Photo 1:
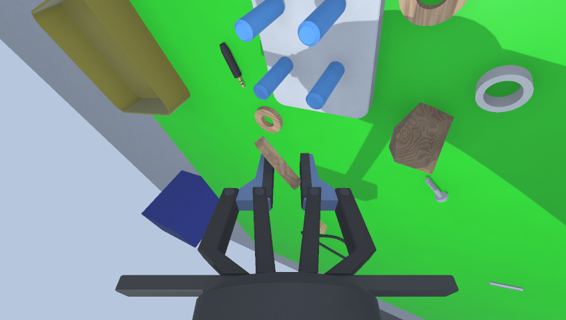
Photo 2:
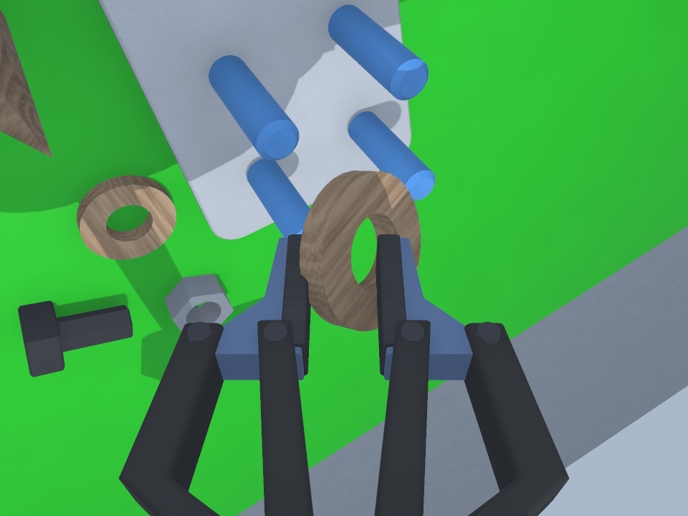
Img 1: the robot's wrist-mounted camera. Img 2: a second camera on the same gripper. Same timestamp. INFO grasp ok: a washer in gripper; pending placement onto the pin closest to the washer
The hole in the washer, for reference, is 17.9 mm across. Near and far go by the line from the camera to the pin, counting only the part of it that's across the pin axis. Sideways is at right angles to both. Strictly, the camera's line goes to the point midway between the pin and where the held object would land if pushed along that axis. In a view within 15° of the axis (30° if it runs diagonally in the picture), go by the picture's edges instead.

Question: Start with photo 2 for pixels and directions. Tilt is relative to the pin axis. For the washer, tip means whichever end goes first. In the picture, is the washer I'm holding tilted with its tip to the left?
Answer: Yes
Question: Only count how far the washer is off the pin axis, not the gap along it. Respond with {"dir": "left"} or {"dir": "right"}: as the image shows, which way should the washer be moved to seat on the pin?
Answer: {"dir": "right"}
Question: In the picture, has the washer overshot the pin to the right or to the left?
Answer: It has overshot to the left.
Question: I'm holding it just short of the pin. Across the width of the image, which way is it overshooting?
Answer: To the left.
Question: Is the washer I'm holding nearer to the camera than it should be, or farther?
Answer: It's nearer than it should be.
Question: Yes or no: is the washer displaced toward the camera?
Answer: Yes
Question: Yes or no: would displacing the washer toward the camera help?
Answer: No
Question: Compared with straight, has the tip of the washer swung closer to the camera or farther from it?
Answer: farther
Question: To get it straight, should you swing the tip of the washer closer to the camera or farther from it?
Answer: closer
